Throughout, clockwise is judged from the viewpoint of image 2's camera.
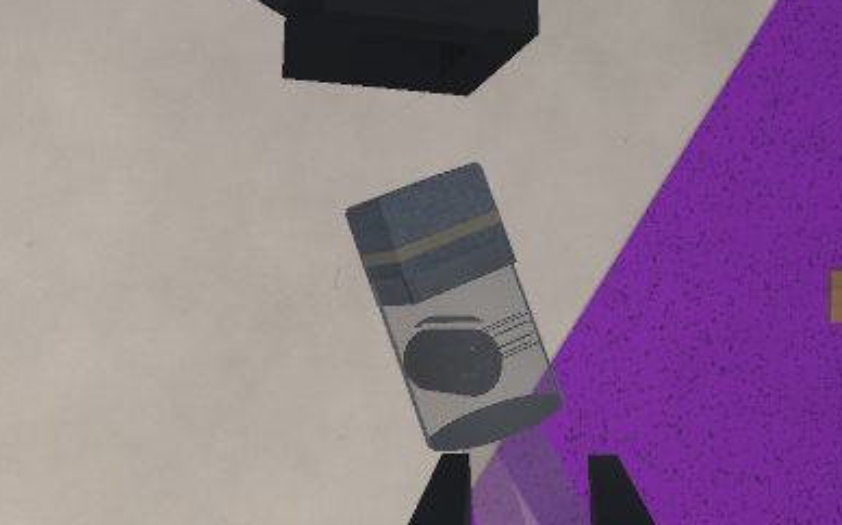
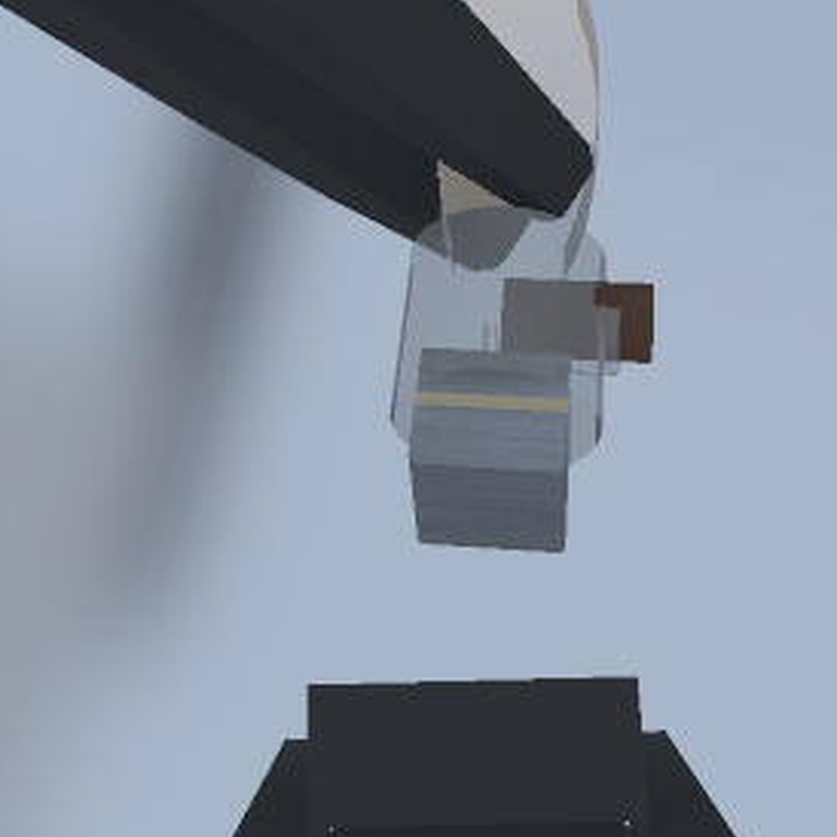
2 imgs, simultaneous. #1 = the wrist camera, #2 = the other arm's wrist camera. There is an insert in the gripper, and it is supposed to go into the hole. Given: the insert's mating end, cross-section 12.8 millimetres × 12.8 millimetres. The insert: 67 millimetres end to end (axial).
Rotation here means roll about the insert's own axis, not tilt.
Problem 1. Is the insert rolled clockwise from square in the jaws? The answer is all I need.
no
